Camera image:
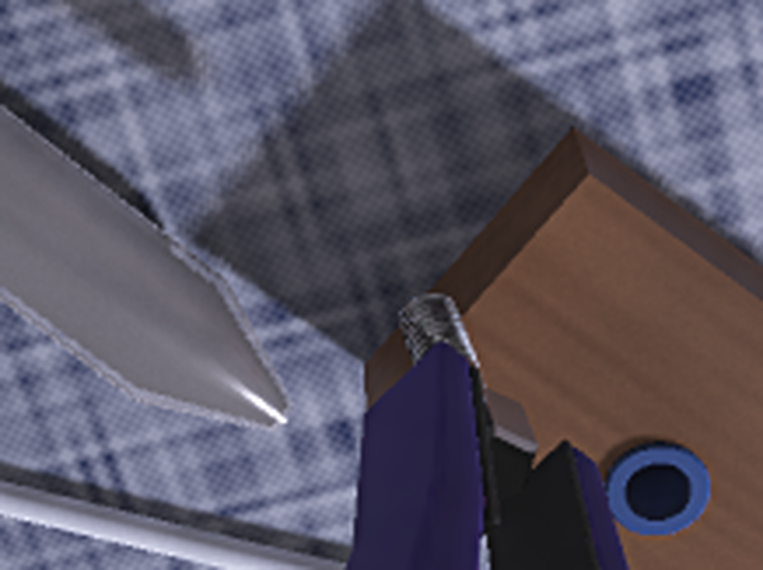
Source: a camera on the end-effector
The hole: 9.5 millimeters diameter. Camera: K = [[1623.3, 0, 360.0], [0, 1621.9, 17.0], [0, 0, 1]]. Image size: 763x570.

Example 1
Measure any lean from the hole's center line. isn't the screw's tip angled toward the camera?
yes
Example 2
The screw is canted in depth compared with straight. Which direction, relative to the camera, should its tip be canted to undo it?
Away from the camera
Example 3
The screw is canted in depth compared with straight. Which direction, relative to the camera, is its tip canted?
Toward the camera
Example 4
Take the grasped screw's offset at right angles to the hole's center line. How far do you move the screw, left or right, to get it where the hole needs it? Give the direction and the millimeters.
25.8 mm right
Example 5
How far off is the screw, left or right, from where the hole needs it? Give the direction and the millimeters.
25.8 mm left
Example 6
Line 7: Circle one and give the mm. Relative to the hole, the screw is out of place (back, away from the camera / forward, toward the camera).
Forward, toward the camera, 36.7 mm
